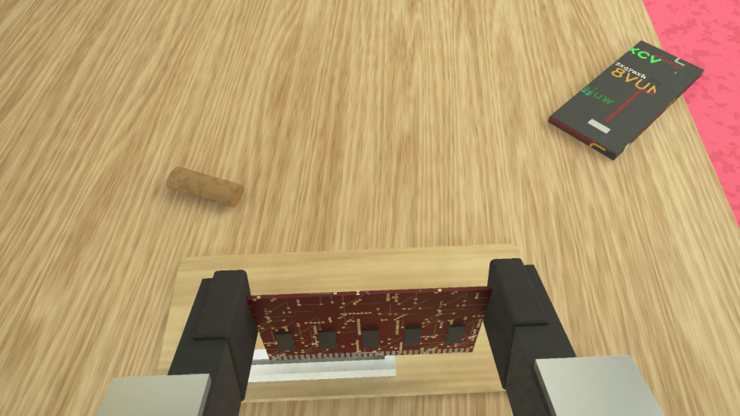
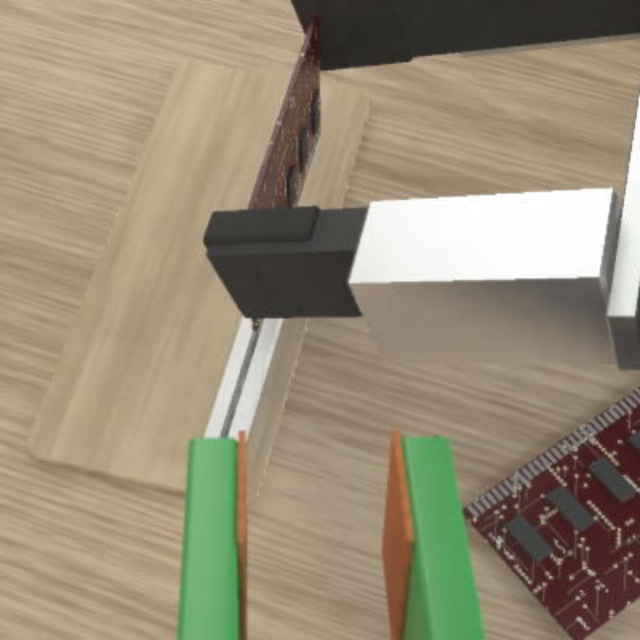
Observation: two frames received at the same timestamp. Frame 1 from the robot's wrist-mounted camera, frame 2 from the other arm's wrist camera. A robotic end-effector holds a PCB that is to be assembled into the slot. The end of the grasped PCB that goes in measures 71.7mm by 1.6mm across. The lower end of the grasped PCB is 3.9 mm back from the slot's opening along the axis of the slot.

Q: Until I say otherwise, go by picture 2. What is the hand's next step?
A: Swing the PCB's top 2° to the right, pivoting on its bottom. Move the PCB 9 mm to the left and 30 mm toward the viewer. Then guide it straight in.
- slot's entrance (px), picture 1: (285, 360)
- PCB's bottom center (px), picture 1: (371, 354)
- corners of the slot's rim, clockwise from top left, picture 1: (188, 362), (381, 353), (382, 359), (187, 367)
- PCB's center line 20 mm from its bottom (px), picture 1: (370, 328)
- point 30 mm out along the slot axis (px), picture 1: (271, 325)
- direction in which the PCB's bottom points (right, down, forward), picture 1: [0.01, 0.63, 0.77]
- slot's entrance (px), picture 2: (258, 325)
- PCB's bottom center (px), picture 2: (288, 226)
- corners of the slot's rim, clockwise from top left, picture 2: (286, 223), (293, 225), (227, 437), (219, 436)
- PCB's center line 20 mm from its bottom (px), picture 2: (285, 177)
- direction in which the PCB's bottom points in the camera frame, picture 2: [0.05, 0.50, 0.87]
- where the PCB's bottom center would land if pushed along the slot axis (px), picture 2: (288, 235)
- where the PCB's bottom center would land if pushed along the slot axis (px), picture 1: (371, 358)
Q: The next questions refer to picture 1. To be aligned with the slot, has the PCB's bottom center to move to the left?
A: yes
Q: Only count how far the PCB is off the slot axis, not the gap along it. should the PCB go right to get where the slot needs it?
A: no
